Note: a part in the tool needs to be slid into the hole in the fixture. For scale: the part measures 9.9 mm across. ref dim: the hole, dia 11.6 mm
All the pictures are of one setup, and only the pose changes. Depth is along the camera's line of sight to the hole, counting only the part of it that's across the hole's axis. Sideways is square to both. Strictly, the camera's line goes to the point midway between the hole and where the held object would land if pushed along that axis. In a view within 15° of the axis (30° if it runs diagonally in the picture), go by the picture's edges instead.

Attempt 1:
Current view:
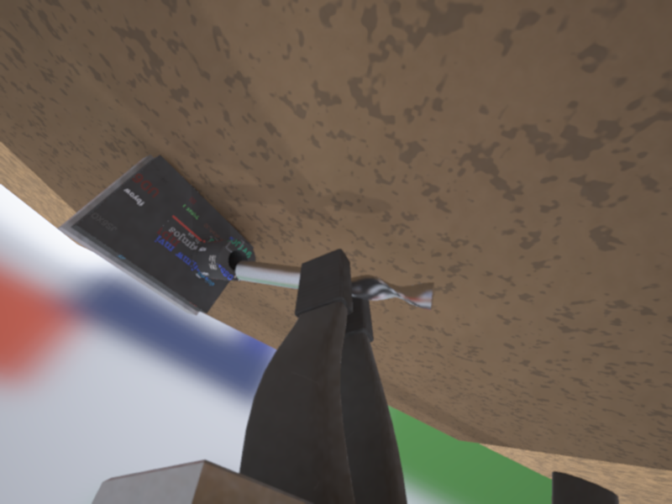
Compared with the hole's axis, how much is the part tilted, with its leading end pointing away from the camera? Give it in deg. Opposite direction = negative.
-12
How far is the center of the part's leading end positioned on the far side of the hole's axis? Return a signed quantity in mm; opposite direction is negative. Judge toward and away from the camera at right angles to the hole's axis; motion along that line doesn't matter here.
-3.3

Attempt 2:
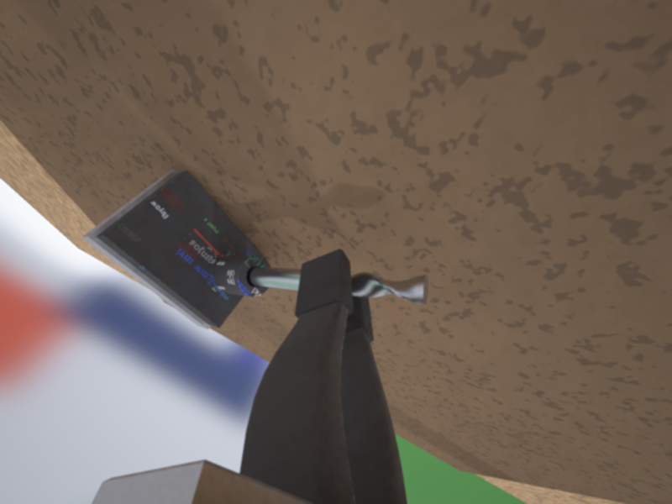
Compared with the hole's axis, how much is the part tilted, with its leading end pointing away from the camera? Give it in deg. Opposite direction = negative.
0
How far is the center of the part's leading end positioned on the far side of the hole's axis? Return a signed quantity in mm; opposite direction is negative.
0.0

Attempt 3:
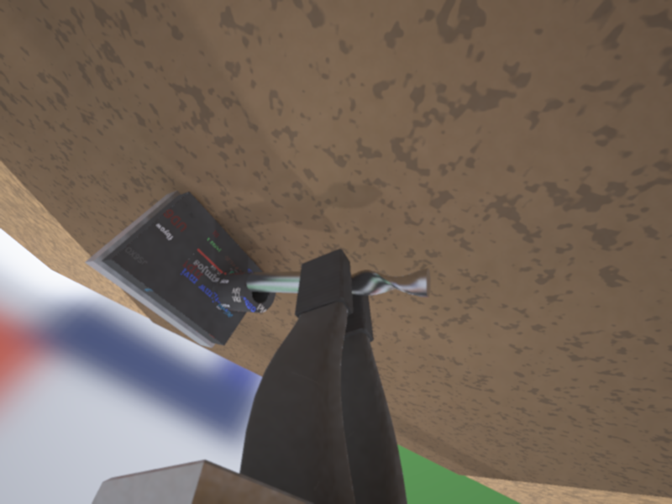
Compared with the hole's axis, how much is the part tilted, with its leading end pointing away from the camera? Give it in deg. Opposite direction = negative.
0
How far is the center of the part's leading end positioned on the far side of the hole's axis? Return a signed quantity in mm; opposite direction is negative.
-7.2

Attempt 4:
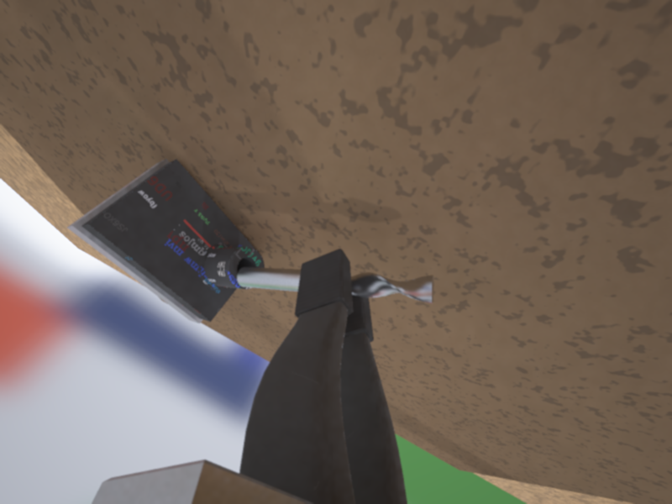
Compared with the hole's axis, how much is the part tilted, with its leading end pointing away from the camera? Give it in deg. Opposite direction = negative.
-10
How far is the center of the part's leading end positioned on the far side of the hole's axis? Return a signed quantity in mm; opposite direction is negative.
-3.5

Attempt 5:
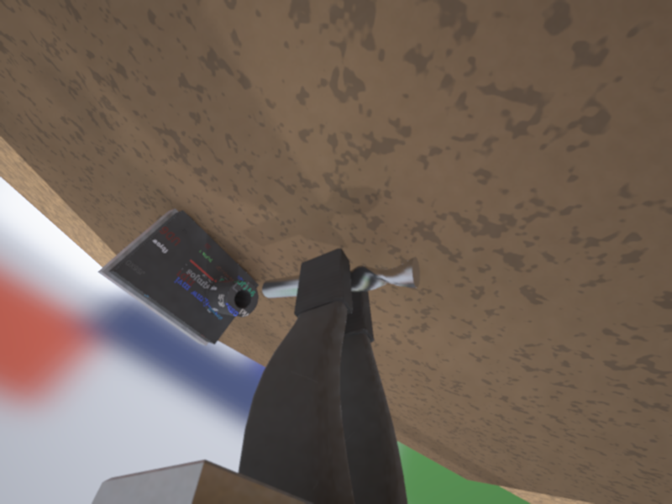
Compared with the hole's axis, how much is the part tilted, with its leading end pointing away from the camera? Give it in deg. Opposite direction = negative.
6
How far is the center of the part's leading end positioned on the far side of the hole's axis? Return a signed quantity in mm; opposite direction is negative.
-2.0

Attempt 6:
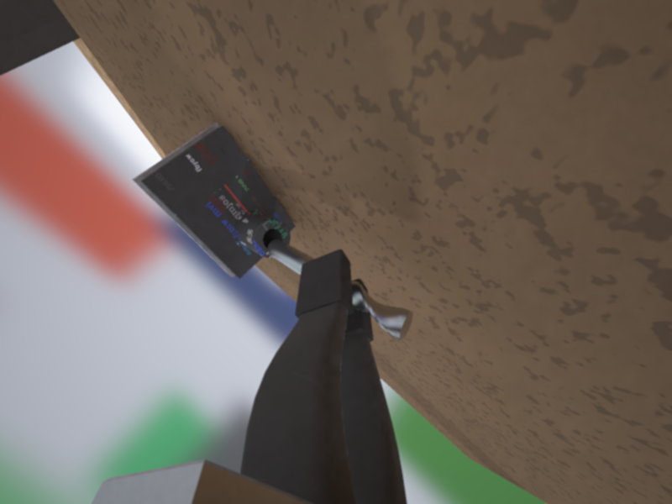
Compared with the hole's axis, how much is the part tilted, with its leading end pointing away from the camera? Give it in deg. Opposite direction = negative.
-2
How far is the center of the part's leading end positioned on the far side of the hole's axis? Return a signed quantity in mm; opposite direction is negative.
2.7

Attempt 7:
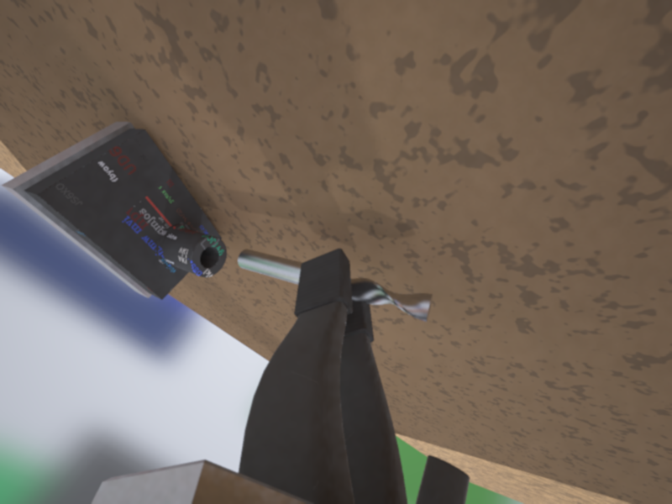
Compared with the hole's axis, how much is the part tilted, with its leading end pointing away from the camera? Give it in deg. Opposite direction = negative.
2
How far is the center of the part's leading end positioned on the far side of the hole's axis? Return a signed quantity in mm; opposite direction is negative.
2.3

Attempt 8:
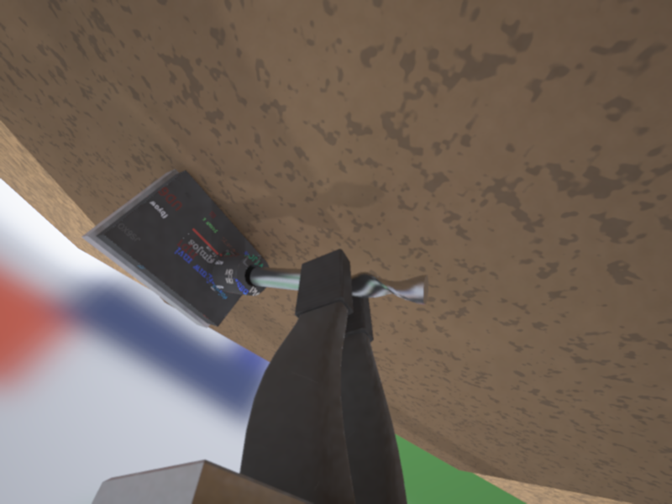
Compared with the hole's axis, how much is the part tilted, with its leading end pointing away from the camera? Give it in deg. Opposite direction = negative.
0
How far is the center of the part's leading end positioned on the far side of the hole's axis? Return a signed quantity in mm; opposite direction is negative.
-0.3
